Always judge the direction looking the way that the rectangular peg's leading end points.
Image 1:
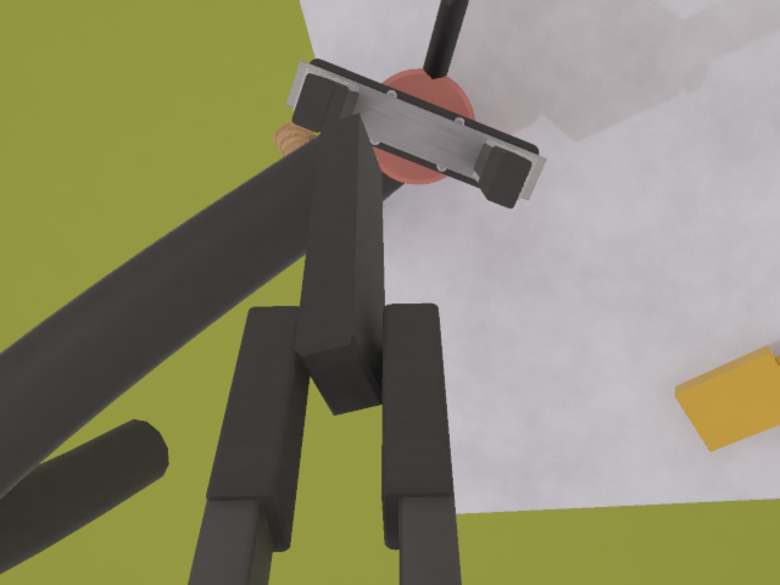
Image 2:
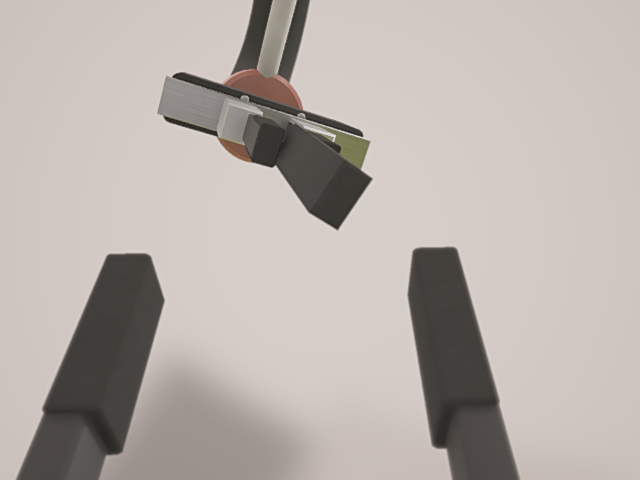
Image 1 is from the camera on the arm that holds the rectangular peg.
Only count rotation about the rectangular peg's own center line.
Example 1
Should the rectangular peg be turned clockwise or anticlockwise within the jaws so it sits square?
Clockwise
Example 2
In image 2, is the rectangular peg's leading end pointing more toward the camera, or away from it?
Toward
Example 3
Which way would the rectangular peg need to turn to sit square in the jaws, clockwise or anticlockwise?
Clockwise
